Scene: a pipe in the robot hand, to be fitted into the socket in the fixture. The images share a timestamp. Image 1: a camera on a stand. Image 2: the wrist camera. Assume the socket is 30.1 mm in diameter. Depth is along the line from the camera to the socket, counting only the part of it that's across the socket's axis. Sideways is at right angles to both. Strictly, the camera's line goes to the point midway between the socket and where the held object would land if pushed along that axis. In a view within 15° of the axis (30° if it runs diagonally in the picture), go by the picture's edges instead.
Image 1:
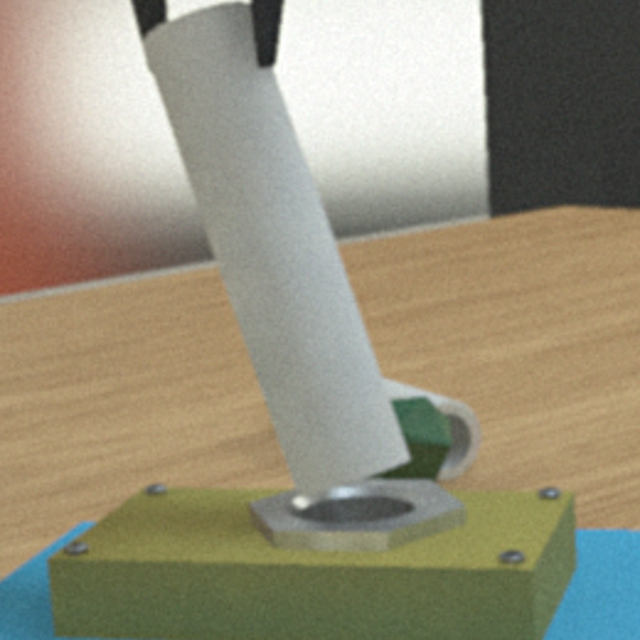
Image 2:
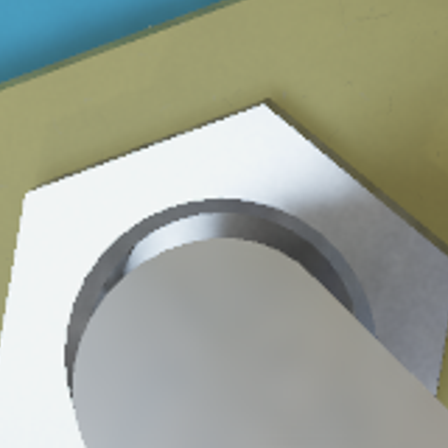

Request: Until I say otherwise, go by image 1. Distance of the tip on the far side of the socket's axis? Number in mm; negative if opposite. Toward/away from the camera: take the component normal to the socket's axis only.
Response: 0.4
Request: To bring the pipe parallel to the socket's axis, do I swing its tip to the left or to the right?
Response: Left
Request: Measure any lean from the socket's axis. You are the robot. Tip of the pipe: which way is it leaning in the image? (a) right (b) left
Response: a
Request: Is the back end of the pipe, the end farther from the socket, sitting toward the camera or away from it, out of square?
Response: Away from it
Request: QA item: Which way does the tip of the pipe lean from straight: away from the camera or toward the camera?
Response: The tip leans 12° toward the camera.
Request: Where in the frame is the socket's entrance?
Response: (355, 504)
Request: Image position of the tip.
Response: (354, 478)
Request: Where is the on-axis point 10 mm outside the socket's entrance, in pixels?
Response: (352, 464)
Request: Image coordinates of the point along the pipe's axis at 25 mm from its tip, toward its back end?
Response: (320, 381)
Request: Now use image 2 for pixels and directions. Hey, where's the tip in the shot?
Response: (211, 375)
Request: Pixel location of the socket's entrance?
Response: (220, 354)
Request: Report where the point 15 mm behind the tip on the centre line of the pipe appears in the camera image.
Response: (239, 415)
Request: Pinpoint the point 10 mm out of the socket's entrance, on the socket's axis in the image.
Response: (205, 380)
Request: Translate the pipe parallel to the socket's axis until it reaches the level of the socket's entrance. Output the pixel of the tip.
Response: (221, 358)
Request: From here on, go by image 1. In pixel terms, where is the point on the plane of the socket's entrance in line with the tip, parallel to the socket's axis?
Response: (355, 503)
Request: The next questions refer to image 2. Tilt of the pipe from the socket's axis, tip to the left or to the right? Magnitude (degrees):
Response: Left, 17°
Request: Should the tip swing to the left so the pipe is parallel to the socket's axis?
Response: No
